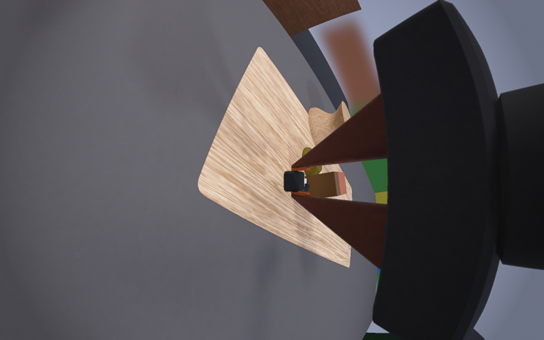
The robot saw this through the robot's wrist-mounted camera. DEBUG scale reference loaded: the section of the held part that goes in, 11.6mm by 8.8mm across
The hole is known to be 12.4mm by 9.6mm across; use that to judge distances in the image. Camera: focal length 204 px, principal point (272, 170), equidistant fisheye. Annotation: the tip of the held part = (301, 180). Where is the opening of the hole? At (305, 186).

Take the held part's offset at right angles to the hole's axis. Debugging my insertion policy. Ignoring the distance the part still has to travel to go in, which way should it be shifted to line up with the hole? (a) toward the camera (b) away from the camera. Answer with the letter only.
b
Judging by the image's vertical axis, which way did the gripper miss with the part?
Up
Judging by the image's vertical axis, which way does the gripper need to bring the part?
Down
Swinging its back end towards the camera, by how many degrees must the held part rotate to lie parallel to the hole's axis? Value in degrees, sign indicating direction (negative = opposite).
-11.7
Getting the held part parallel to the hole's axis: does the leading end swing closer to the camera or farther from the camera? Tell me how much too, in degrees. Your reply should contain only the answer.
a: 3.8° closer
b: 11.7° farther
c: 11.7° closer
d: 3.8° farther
c
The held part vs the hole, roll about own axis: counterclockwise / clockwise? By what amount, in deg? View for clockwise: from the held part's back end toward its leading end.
Can't tell exactly from this view: probably between 14.0° clockwise and 16.0° counterclockwise. I'd look again from closer, or from another side.
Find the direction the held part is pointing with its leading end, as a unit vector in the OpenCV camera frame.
[0.38, 0.04, 0.93]
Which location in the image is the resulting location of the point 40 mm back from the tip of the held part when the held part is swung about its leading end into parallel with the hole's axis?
(281, 181)
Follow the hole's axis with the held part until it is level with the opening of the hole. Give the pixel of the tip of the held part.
(319, 180)
